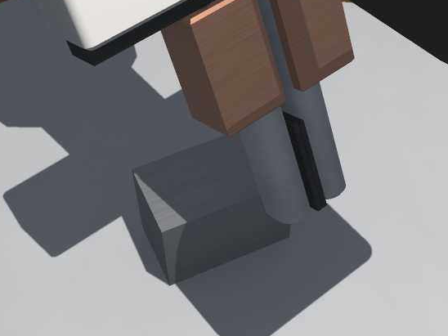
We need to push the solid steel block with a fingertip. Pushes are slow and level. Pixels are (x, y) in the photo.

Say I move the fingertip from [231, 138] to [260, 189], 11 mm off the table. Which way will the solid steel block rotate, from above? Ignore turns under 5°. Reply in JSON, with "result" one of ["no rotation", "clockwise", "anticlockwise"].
{"result": "clockwise"}
